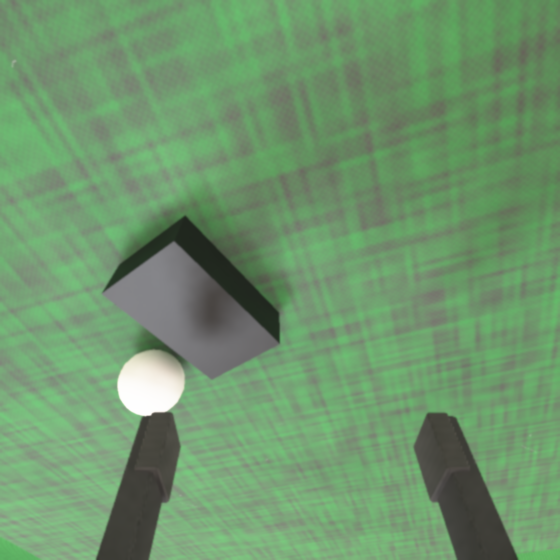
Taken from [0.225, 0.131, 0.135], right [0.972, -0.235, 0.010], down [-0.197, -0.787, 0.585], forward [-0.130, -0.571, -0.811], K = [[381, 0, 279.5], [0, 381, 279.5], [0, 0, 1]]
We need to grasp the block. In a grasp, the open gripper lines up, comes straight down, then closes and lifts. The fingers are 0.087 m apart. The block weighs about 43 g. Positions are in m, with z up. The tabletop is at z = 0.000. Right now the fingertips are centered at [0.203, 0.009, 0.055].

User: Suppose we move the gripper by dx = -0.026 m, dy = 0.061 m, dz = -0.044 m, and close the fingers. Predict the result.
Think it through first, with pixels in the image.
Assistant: Open fingertips: [71, 239] and [307, 241]
Their height above the table: 0.011 m
Way in: clear.
The fingers overlap it by 0.009 m from their tips.
They meet a corner or a slope.
That's too steep for friction to hold.
Answer: It slips out as the fingers close.

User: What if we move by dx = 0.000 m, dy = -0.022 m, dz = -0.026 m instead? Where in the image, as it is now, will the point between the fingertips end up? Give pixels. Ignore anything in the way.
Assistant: [305, 403]

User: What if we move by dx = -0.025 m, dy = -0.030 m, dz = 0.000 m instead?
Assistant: [255, 480]

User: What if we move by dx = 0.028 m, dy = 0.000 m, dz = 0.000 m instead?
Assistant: [377, 418]

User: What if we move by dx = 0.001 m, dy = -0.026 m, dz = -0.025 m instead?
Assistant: [310, 412]
